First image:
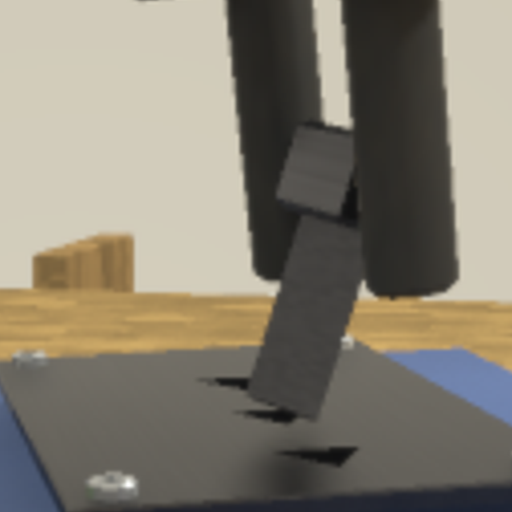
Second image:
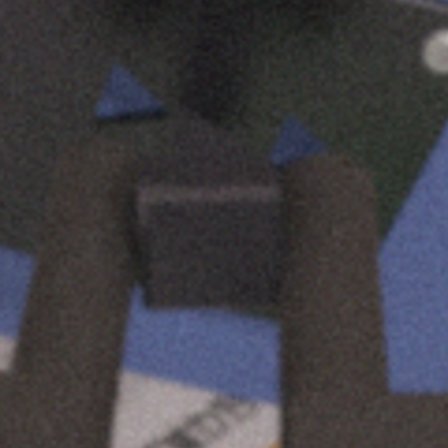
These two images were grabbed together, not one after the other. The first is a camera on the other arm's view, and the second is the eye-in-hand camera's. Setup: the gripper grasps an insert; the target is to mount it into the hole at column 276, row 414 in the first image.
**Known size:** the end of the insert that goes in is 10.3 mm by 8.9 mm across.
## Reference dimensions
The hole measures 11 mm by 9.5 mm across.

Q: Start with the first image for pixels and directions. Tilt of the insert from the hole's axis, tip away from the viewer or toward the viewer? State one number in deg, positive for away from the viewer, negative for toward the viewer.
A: -6
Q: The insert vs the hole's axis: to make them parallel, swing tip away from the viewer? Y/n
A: yes
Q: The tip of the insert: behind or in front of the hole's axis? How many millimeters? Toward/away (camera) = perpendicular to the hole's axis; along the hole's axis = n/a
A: 9.5 mm in front
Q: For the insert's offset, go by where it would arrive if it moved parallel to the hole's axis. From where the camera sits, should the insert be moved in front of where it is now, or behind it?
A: behind
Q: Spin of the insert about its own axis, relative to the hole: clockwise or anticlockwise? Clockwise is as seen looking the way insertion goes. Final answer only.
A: anticlockwise
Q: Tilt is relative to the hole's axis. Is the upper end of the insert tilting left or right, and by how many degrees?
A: Right, 17 degrees
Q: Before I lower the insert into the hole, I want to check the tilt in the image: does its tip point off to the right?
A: No
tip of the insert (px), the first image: (290, 410)
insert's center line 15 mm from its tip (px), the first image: (327, 293)
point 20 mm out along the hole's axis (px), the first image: (276, 260)
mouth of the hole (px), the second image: (127, 102)
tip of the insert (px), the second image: (198, 140)
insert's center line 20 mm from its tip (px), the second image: (204, 200)
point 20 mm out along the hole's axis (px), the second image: (110, 202)
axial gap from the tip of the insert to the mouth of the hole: 2.6 mm
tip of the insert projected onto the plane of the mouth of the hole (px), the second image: (199, 128)
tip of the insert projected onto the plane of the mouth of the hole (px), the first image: (290, 431)
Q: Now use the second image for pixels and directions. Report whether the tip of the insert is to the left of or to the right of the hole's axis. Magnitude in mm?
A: 9.4 mm right
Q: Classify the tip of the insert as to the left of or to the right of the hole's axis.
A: right
